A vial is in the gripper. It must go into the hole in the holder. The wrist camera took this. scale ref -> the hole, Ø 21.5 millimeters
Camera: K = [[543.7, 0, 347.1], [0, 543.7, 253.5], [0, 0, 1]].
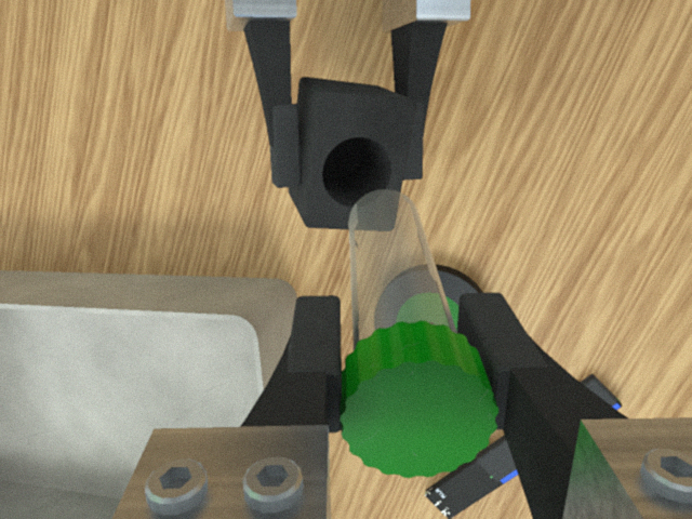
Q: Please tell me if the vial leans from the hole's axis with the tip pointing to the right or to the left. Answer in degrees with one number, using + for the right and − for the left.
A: +14
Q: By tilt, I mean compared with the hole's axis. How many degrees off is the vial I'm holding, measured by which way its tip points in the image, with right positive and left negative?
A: 14°
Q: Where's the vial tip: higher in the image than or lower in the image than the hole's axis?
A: Lower
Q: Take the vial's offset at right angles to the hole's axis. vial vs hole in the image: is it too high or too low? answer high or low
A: low
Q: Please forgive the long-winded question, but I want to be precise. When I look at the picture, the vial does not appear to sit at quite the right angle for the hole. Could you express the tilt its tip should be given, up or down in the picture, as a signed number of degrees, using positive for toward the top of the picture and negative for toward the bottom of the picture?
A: -4°
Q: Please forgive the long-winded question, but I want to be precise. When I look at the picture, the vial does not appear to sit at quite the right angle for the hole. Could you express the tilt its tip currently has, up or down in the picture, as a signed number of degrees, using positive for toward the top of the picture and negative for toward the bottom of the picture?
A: +4°
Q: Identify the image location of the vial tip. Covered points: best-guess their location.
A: (383, 220)
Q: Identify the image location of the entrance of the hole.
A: (357, 173)
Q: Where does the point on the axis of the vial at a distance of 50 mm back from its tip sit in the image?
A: (403, 335)
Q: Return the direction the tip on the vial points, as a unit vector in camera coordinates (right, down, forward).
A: [-0.01, -0.46, 0.89]
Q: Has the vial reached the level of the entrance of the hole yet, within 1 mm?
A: No
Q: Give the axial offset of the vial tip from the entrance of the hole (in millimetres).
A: 27.0 mm
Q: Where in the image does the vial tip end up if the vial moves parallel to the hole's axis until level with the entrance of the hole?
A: (356, 190)
